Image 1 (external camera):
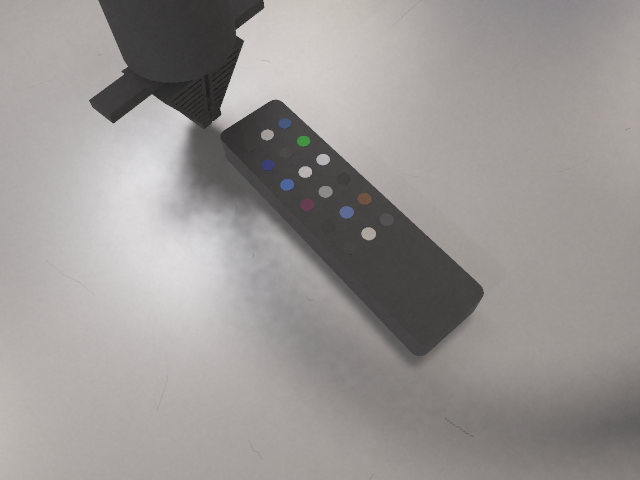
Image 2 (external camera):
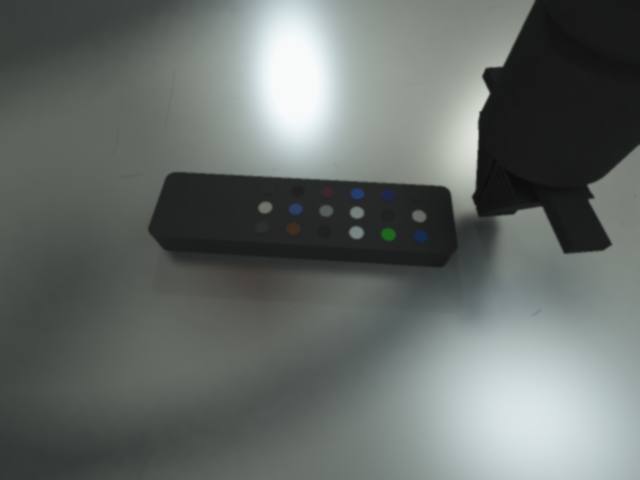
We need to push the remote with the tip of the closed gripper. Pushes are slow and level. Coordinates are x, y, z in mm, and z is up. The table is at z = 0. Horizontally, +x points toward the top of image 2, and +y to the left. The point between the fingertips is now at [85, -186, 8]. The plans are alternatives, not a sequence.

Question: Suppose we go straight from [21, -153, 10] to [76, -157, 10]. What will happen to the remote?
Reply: It slides, and turns counterclockwise by about 20° (seen from above).

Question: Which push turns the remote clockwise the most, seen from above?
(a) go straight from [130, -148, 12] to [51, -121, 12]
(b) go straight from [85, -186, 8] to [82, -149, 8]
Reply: (a)

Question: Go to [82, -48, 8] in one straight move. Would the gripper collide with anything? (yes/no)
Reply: yes

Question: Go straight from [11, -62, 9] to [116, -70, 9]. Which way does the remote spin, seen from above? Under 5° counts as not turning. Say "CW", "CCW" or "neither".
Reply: CW

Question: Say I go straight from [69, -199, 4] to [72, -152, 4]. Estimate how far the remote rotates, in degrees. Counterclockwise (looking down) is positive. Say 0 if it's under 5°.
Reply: 0

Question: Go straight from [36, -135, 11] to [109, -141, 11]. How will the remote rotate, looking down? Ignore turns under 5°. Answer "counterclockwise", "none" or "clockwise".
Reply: counterclockwise

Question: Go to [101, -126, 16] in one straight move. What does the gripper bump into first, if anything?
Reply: The remote

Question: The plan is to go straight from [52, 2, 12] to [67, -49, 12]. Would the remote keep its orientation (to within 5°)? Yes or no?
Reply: No

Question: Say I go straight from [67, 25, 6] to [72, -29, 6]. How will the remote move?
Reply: It slides along with almost no turn.

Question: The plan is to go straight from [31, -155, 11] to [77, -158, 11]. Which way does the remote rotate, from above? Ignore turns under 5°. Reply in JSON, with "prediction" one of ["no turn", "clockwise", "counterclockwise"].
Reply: {"prediction": "counterclockwise"}

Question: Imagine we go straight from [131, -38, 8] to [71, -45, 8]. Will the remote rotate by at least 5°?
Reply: Yes

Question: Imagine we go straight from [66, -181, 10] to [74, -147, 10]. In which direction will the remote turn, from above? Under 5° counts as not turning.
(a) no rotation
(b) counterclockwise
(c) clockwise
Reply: a
